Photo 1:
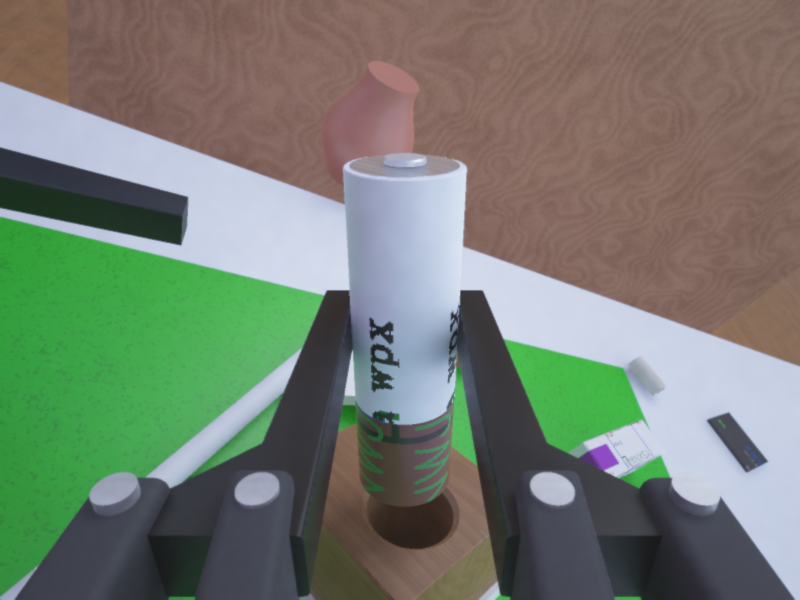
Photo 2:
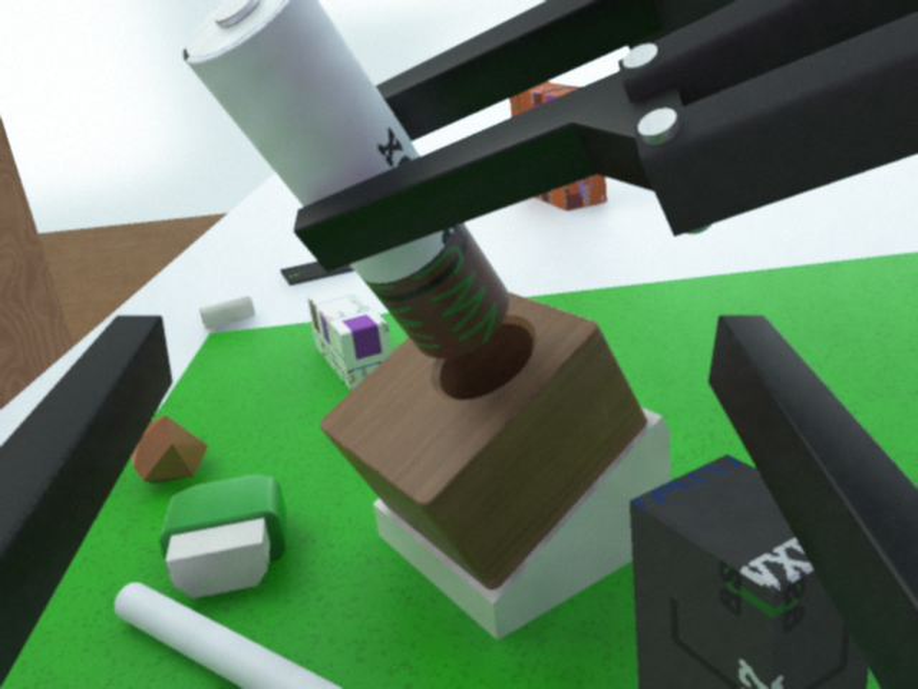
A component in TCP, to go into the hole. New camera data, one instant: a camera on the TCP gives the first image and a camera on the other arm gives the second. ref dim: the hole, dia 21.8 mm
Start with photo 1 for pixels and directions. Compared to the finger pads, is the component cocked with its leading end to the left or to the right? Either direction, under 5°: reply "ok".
ok

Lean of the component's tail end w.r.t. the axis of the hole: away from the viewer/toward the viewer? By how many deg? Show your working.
If it were straight, the component would be seen about 46° from end-on
It's seen about 45° from end-on
Its tail end leans 46 - 45 = 1° toward the viewer, so its leading end points away from the viewer
So: 1° toward

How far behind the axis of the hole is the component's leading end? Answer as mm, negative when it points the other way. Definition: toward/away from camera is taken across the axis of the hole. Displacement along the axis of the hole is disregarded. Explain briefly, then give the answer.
Photo 1: leading end at (404, 471), hole at (410, 507)
Photo 2: leading end at (461, 316), hole at (482, 356)
Let g be the gap along the axis, d the offset away from photo 1's camera, and s the offset to the right in photo 1
s ≈ -2.9 mm
In photo 1 it looks 7.2 mm out along the axis: 0.68 g + 0.73 d + 0.01 s = 7.2
In photo 2 it looks 0.7 mm across the axis (right is positive): -0.85 d + 0.53 s = 0.7
Solving: g = 13.5 mm, d = -2.6 mm
So: -2.6

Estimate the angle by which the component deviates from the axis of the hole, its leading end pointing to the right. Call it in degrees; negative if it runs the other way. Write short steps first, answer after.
Leading end at (404, 471)
50 mm back along its center line: (404, 272)
If it were straight, that would be at (438, 274)
The difference has a component of 33.8 px to the left
At about 5.3 px/mm, that's 33.8 / 5.3 = 6.4 mm
Its tail end leans asin(6.4 / 50) = 7° that way, so its leading end points to the right
So: 7

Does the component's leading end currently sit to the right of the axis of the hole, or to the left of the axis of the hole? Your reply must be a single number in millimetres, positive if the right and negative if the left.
-2.9

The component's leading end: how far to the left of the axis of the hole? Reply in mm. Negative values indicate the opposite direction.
2.9
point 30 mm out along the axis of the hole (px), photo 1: (429, 410)
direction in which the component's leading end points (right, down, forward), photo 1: [0.00, 0.89, 0.45]
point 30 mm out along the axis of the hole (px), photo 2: (412, 247)
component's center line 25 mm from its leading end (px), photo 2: (397, 228)
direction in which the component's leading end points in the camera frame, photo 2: [0.47, 0.61, 0.64]
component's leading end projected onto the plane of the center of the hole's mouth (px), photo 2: (491, 363)
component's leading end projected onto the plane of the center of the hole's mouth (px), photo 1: (397, 512)

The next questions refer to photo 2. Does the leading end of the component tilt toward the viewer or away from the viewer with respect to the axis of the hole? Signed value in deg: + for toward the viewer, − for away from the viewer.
-7
